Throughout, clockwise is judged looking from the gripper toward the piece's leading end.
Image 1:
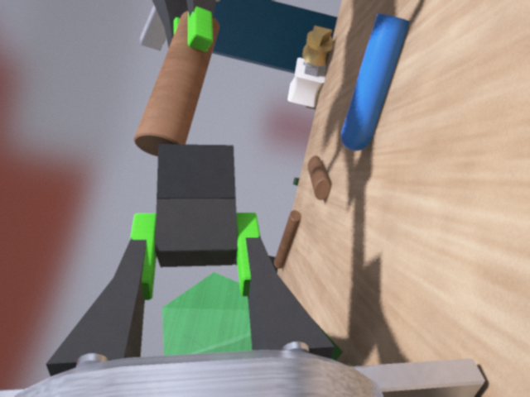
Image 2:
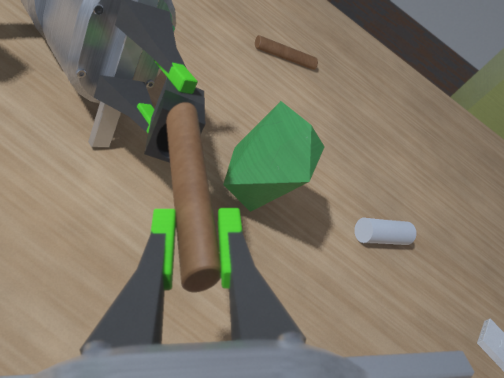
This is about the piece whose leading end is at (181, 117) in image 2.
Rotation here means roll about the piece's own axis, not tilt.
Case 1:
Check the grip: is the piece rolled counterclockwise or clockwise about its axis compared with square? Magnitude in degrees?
Clockwise, 19 deg

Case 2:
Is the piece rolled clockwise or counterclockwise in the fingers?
Clockwise
